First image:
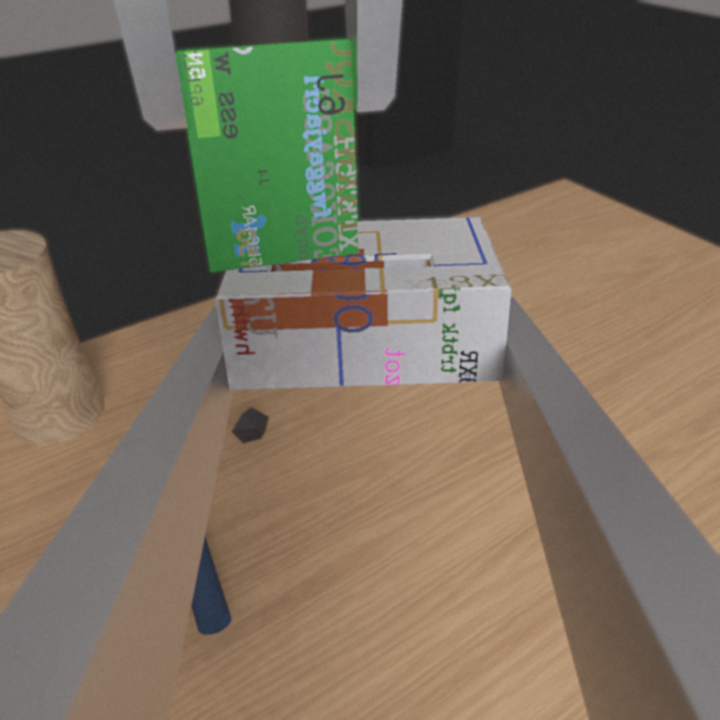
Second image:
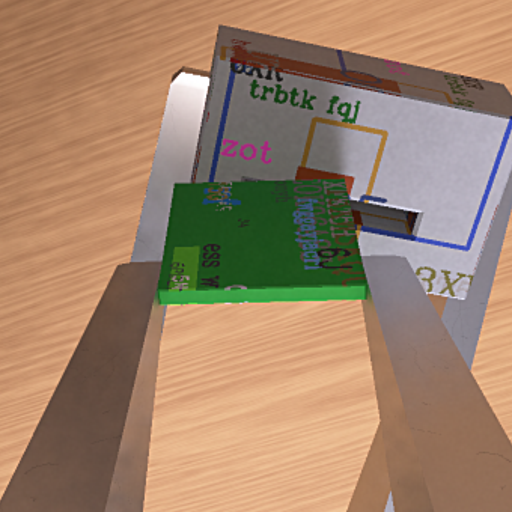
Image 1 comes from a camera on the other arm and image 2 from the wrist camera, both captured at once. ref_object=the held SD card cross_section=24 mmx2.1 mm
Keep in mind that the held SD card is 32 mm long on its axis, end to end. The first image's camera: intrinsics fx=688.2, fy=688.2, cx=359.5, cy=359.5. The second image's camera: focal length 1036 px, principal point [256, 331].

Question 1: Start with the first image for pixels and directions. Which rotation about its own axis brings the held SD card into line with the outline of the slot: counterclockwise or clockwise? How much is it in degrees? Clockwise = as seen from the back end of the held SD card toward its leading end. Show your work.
Across its leading end, its midline runs from [210, 270] to [357, 251]
Matched to the slot, that would run from [211, 263] to [359, 258]
So it's rolled about 13° counterclockwise
Final answer: 13 degrees clockwise
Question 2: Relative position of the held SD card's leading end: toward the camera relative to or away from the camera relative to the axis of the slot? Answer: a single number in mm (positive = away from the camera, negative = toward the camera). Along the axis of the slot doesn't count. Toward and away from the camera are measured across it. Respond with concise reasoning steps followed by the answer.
The first image: leading end at [285, 260], slot at [350, 262]
The second image: leading end at [259, 187], slot at [329, 209]
Let g be the gap along the axis, d the offset away from the first image's camera, and s the offset to the right in the first image
s ≈ -10.5 mm
In the first image it looks 0.8 mm out along the axis: 0.91 g + 0.41 d + 0.02 s = 0.8
In the second image it looks -4.8 mm out along the axis: 0.41 g - 0.86 d + 0.29 s = -4.8
Solving: g = 0.2 mm, d = 2.1 mm
Final answer: 2.1
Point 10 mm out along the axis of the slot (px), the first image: [348, 202]
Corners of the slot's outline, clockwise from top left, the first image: [272, 260], [429, 255], [431, 264], [269, 270]
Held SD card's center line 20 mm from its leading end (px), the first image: [272, 134]
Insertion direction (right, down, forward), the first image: [0.03, 0.84, 0.54]
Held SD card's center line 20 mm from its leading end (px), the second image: [261, 249]
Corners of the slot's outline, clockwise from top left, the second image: [245, 180], [419, 214], [412, 236], [240, 204]
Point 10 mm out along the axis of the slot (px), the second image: [334, 239]
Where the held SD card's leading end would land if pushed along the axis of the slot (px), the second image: [259, 187]
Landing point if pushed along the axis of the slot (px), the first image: [285, 261]
